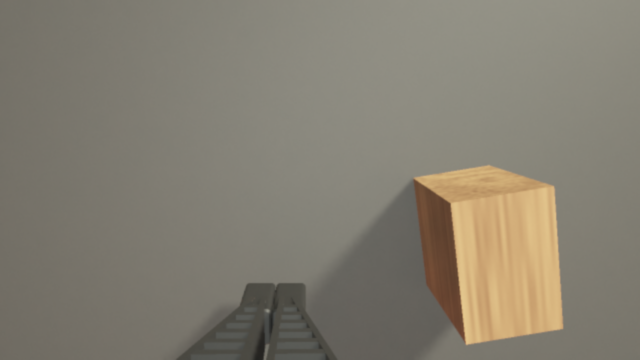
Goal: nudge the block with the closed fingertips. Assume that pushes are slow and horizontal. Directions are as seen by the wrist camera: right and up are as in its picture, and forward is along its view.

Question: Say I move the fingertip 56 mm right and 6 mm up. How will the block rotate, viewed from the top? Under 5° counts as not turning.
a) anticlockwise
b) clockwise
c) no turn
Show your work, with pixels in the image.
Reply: The push goes from (276, 298) to (452, 279).
In the image, it goes mostly right.
The center of mass is at (479, 244). Projected to the push's height, it's at (467, 235).
The push's line passes below the center of mass.
Pushing right, below the center of mass, turns it counterclockwise.
Answer: a
